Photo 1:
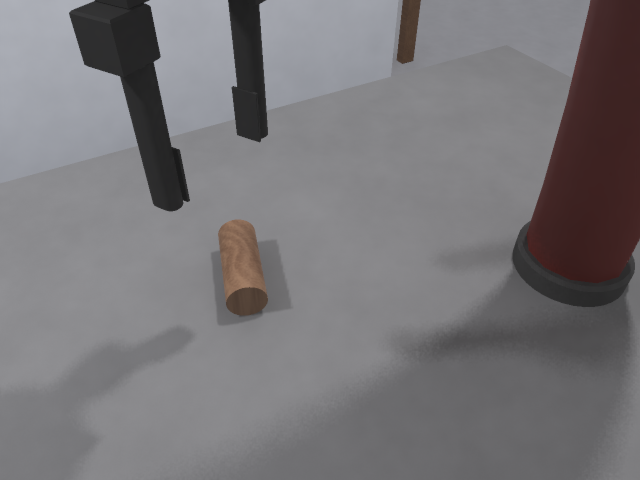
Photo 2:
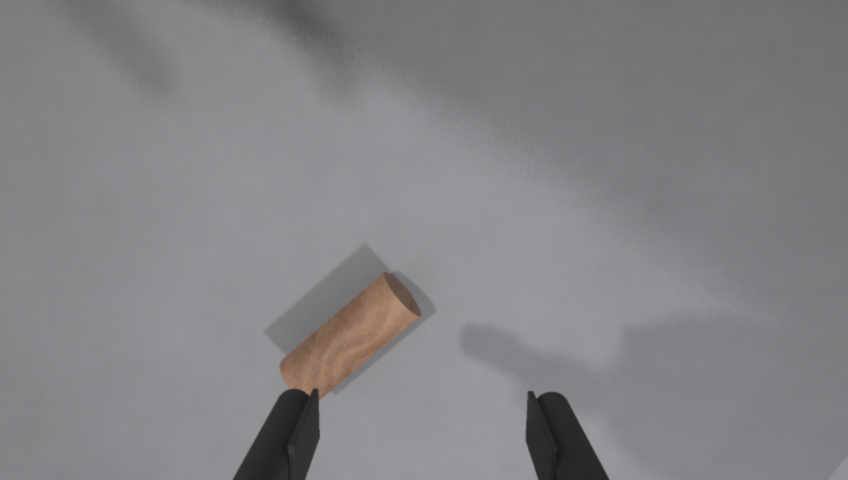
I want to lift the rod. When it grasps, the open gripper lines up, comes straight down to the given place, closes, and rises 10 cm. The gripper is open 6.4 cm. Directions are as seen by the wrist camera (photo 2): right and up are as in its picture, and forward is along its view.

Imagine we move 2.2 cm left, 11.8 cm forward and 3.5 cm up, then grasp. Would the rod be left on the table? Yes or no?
Yes
